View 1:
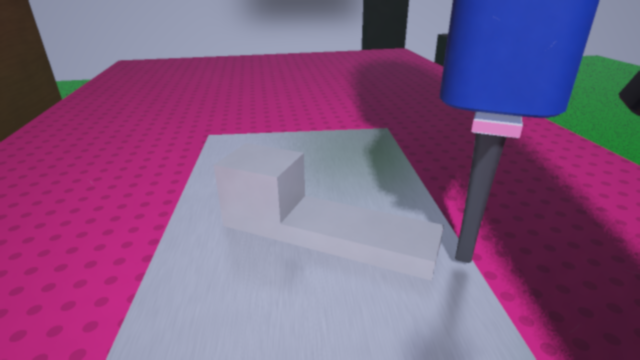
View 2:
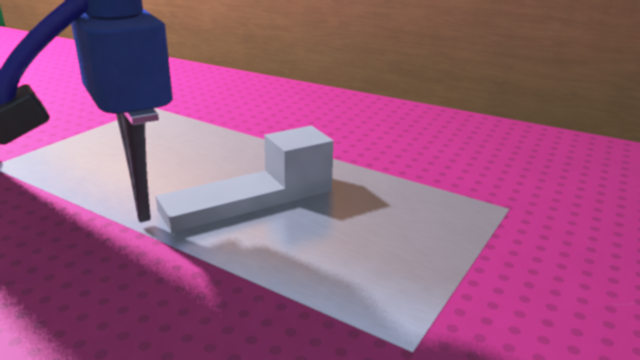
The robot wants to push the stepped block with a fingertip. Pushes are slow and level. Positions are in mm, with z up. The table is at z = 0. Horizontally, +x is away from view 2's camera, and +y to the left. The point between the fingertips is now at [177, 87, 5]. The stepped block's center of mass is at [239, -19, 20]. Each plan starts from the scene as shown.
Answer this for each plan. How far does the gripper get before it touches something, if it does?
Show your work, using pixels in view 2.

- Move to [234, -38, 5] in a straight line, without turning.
Path of the gripper's tip: [144, 220] to [289, 192]
Height above the table: 5 mm to 5 mm
After 12 mm, a finger hits the stepped block at [161, 205].
Answer: About 12 mm

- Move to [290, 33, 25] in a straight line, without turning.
Path of the gripper's tip: [144, 220] to [224, 149]
Height above the table: 5 mm to 25 mm
After 15 mm, a finger hits the stepped block at [159, 200].
Answer: About 15 mm
